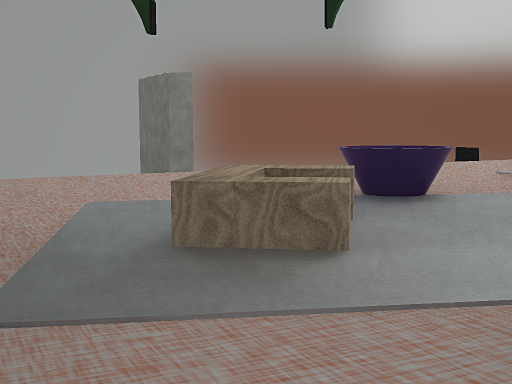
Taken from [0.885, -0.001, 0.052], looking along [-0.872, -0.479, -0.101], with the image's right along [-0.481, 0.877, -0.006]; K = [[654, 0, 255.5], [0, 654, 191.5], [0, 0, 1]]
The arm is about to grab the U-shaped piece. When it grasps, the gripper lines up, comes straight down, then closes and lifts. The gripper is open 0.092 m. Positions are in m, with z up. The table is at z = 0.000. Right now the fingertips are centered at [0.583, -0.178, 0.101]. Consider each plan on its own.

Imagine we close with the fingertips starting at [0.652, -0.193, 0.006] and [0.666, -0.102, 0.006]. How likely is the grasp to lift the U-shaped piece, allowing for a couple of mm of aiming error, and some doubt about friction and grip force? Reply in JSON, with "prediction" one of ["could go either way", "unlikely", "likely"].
{"prediction": "unlikely"}

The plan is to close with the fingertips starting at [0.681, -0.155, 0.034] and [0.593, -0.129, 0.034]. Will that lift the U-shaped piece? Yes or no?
No

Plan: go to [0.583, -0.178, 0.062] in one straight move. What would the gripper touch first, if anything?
Nothing

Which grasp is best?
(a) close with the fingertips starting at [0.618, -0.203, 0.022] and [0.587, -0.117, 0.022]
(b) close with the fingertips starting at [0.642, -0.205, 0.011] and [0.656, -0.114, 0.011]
(a)

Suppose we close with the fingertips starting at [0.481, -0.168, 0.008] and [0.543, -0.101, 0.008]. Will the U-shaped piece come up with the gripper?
No

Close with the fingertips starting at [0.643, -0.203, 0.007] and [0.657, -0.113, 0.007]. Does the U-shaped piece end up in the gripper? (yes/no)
no
